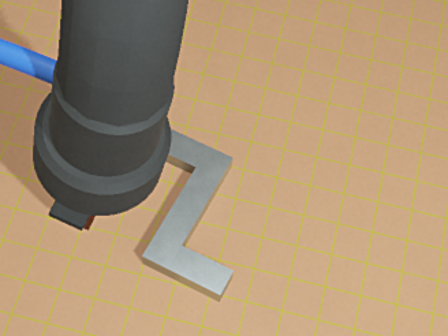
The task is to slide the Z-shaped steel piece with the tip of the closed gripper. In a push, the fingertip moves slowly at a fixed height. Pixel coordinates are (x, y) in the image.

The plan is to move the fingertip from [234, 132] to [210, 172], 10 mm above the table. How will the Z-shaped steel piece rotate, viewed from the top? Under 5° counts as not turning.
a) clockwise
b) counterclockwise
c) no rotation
c
